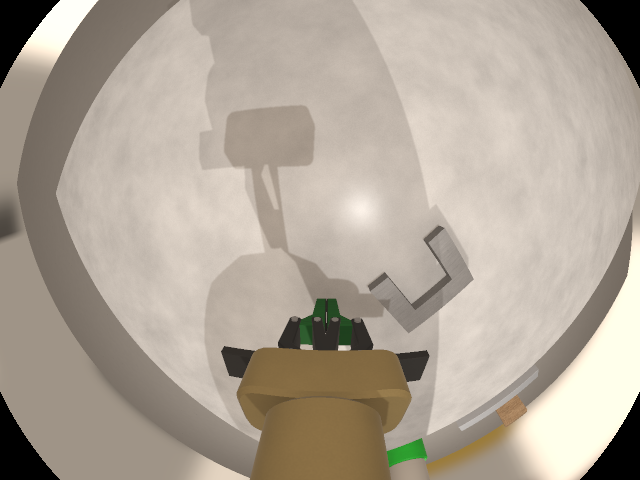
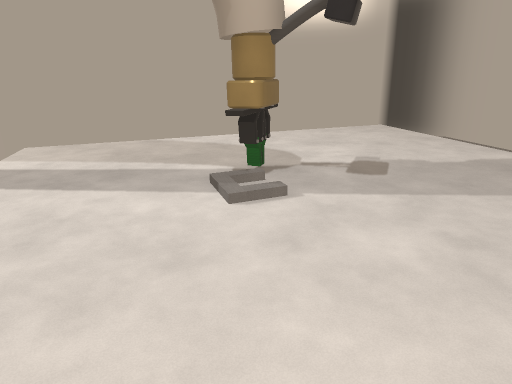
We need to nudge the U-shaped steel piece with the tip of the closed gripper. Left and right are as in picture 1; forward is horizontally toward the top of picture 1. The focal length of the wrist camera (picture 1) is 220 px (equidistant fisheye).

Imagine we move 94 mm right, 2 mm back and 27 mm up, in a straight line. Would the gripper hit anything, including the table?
No.

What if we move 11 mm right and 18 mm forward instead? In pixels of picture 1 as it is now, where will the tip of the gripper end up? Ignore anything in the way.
(340, 288)

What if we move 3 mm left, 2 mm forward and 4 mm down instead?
(323, 302)
